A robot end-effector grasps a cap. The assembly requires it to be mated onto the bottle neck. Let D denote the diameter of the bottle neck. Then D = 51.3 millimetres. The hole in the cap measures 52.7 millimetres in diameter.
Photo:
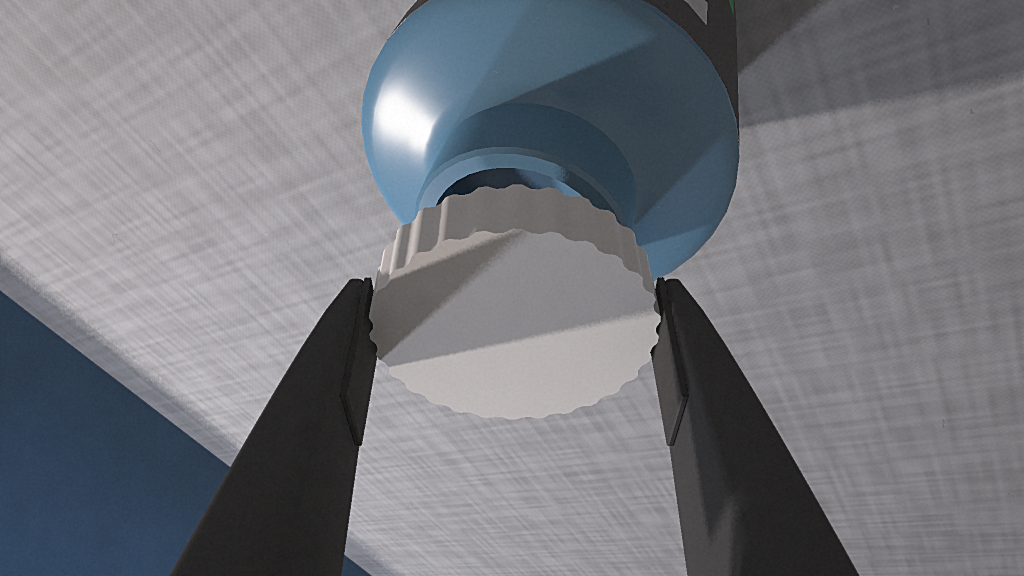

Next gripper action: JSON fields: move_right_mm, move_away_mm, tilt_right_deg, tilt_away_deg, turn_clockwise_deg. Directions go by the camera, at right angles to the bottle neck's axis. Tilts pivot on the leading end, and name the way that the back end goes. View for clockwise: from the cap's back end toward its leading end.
{"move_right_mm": -2.4, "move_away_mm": 1.1, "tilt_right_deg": -12, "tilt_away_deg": 2, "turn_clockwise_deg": 0}

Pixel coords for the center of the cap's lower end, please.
(514, 293)

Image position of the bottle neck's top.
(518, 242)

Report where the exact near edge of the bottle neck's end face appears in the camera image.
(542, 159)

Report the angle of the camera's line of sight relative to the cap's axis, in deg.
46°

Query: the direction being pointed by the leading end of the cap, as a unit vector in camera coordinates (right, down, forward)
[0.00, -0.71, 0.70]

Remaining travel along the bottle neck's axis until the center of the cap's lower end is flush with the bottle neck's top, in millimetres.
17 mm

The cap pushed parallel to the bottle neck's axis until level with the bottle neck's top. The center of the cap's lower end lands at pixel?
(529, 242)
